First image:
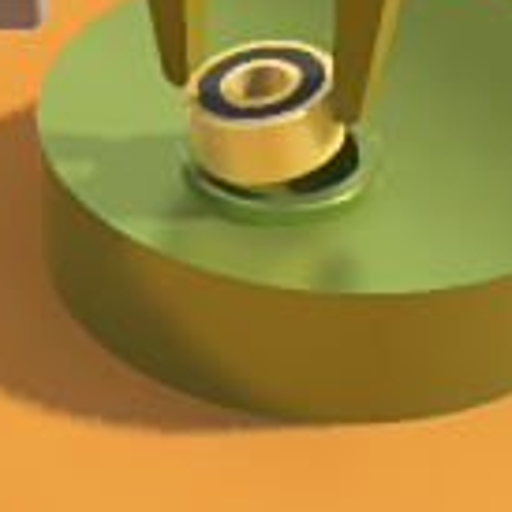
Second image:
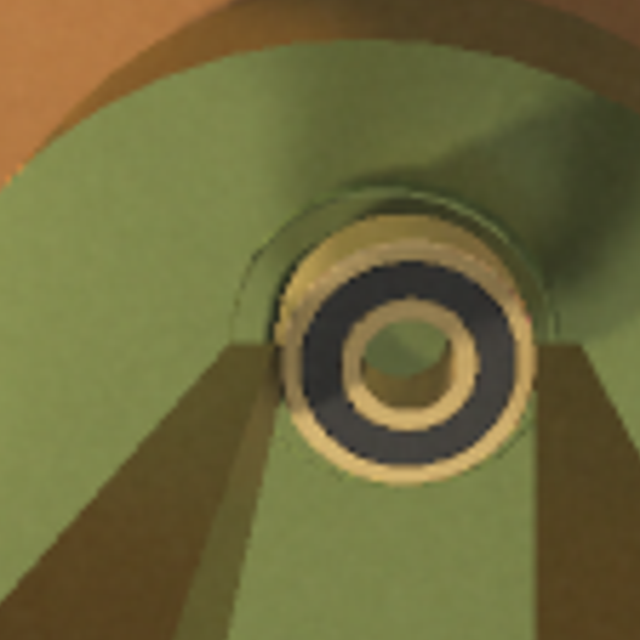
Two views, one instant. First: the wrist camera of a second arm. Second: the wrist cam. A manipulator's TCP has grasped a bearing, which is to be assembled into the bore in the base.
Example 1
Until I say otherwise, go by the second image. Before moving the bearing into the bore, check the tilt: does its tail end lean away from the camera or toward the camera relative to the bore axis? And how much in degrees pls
7° toward
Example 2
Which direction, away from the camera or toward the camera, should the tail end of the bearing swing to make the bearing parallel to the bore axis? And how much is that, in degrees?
7° away
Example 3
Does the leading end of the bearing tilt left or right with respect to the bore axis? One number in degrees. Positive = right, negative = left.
-8
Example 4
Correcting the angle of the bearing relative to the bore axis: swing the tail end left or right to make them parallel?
left
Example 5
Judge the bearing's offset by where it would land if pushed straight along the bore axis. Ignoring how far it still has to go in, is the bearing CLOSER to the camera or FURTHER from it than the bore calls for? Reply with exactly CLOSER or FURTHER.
CLOSER
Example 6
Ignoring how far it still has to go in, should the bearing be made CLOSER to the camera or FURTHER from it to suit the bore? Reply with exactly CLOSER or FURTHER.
FURTHER
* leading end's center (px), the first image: (269, 138)
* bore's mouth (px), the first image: (281, 148)
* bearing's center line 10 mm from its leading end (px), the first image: (260, 82)
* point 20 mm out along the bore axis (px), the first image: (289, 31)
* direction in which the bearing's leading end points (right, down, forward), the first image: [0.18, 0.71, 0.69]
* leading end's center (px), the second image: (401, 332)
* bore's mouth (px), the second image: (392, 345)
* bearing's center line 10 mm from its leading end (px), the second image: (409, 365)
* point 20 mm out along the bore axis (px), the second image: (369, 433)
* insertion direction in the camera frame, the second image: [0.04, -0.40, 0.92]
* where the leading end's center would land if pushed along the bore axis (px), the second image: (404, 321)
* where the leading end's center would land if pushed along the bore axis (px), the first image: (268, 154)
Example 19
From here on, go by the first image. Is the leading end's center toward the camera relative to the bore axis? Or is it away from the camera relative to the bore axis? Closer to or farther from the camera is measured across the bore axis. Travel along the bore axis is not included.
toward
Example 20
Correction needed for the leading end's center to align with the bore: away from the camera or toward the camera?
away
